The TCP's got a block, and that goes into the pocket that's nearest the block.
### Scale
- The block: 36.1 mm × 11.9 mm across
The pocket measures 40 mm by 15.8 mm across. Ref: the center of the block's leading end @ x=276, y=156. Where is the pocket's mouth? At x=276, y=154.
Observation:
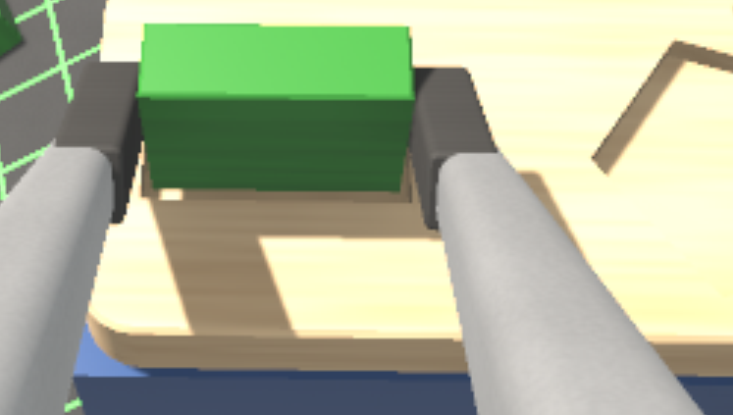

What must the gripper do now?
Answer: It's lined up and straight, so slide it straight in.
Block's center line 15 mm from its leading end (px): x=276, y=103
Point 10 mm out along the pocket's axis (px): x=277, y=119
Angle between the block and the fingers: 55°
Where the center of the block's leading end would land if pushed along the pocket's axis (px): x=276, y=160
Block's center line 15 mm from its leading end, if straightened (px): x=277, y=103
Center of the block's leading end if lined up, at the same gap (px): x=276, y=150
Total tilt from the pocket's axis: 0°
